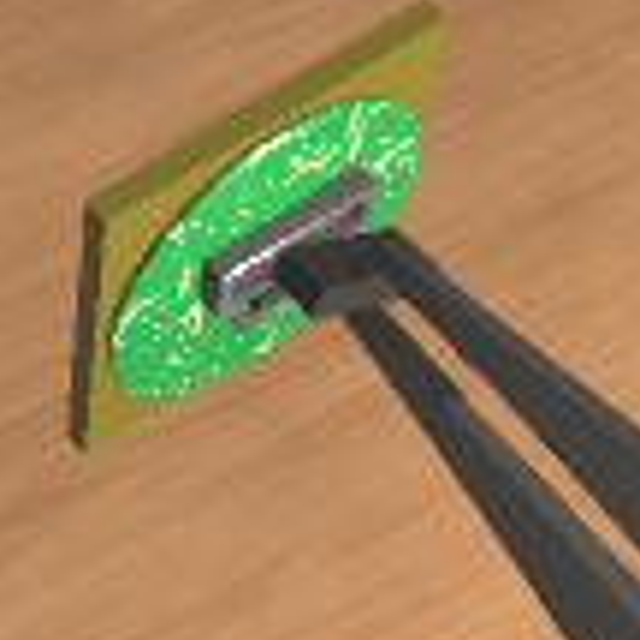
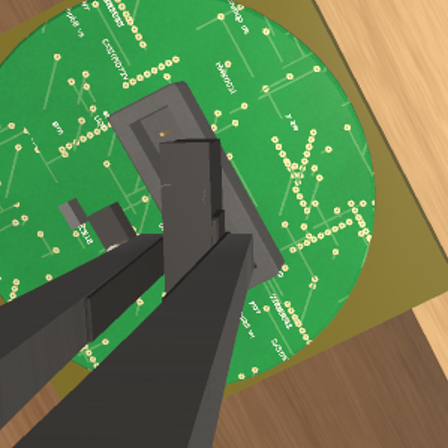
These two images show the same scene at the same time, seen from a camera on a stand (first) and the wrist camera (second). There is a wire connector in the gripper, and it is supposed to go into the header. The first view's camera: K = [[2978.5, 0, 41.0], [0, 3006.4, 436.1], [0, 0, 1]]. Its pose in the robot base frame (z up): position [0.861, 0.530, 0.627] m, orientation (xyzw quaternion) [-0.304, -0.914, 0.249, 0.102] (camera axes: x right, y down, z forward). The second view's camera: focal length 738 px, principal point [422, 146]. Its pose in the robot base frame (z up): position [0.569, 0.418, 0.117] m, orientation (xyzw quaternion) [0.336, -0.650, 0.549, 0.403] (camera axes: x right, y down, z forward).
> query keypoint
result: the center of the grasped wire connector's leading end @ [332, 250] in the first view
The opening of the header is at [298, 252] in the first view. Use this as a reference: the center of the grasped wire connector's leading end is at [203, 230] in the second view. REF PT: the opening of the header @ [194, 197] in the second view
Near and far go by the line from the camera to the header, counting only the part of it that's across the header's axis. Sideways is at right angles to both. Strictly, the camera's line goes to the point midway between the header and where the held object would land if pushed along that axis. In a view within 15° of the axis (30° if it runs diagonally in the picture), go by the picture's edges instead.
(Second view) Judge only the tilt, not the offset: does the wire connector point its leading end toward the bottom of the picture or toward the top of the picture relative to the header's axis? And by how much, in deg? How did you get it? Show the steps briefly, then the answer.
Leading end at [203, 230]
10 mm back along its center line: [194, 241]
If it were straight, that would be at [188, 244]
The difference has a component of 2.5 px toward the top of the picture
At about 4.91 px/mm, that's 2.5 / 4.91 = 0.5 mm
Its rear end leans asin(0.5 / 10) = 3° that way, so its leading end points toward the bottom of the picture
Answer: down, 3°
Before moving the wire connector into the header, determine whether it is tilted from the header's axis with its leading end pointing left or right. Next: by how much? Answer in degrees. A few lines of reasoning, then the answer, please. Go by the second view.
Leading end at [203, 230]
10 mm back along its center line: [194, 241]
If it were straight, that would be at [188, 244]
The difference has a component of 5.9 px right
At about 5.07 px/mm, that's 5.9 / 5.07 = 1.2 mm
Its rear end leans asin(1.2 / 10) = 7° that way, so its leading end points left
Answer: left, 7°
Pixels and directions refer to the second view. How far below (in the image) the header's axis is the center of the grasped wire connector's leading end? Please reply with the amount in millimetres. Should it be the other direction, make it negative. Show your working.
Leading end at [203, 230], header at [194, 197]
Gap along the axis ≈ 4.2 mm
Pushed straight in, it lands at [208, 225]
Its miss has a component of 28.5 px toward the bottom of the picture
Scale that way ≈ 4.52 px/mm
Offset = 28.5 / 4.52 = 6.3 mm
Answer: 6.3
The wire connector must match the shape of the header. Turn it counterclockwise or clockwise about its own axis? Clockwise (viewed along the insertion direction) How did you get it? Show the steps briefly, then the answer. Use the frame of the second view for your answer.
Across its leading end, its midline runs from [182, 231] to [223, 230]
Matched to the header, that would run from [184, 240] to [221, 221]
So it's rolled about 27° clockwise
Answer: counterclockwise
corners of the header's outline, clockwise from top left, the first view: [233, 282], [365, 200], [360, 223], [229, 304]
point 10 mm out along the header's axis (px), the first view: [325, 281]
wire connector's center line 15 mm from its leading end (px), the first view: [374, 289]
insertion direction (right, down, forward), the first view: [-0.60, -0.70, 0.40]
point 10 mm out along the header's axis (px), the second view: [179, 208]
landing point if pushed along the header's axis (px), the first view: [320, 238]
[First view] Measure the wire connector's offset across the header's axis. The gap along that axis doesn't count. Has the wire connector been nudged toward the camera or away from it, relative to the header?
Away from it
